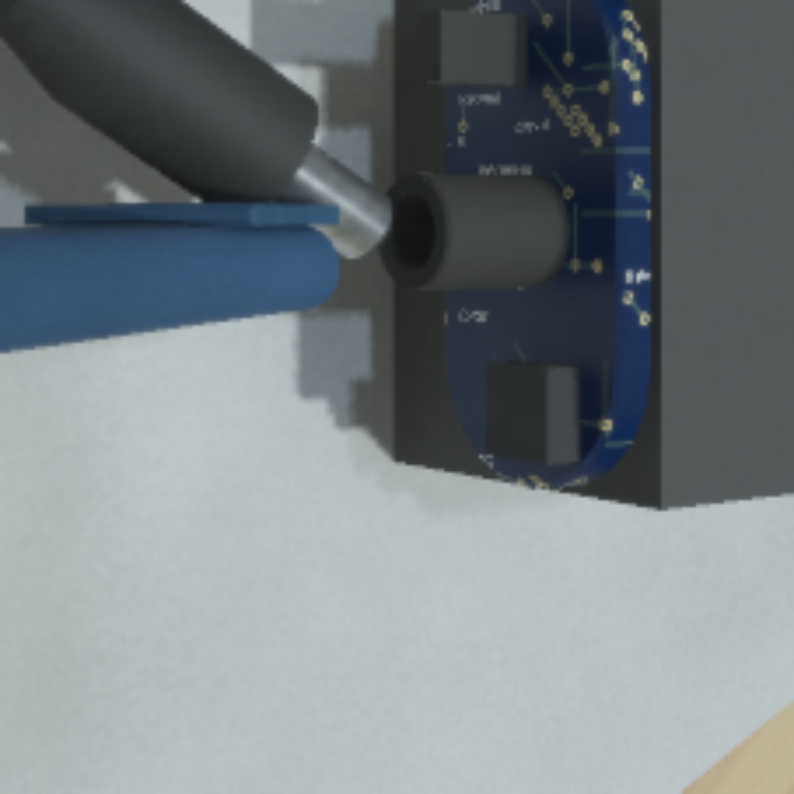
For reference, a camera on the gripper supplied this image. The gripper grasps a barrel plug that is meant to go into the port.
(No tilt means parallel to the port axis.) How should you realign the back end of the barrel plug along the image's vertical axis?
Tilt it down
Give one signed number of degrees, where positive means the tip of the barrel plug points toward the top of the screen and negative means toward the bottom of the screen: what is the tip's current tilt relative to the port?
-30.6
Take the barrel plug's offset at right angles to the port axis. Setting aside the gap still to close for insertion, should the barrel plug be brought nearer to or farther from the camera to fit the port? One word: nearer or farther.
nearer
